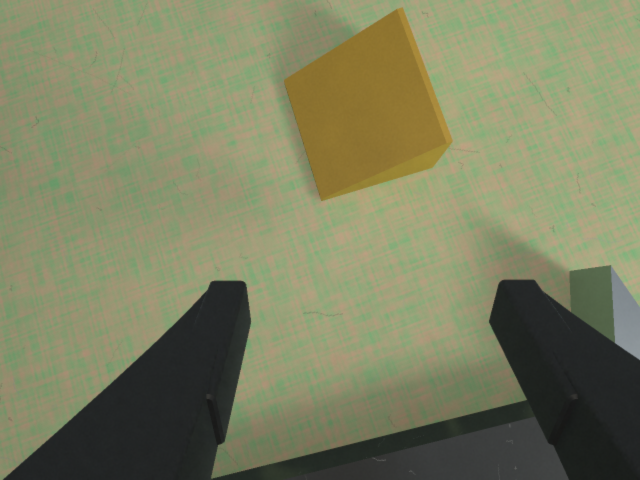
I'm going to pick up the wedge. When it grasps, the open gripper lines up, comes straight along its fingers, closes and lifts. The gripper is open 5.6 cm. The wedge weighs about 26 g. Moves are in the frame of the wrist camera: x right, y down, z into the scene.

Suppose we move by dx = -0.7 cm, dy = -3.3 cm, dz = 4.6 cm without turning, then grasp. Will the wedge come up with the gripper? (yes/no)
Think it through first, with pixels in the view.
Open fingertips: [251, 186] and [415, 185]
Their height above the table: 0.8 cm
Way in: clear.
The fingers overlap it by 0.2 cm from their tips.
They only catch its edge, so the first finger pushes it aside.
Answer: no

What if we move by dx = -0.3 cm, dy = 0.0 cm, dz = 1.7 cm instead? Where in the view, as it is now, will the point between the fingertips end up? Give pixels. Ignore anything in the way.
[350, 292]

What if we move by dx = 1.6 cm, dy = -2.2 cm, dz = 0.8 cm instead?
[431, 208]

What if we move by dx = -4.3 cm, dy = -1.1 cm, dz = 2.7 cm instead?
[212, 252]
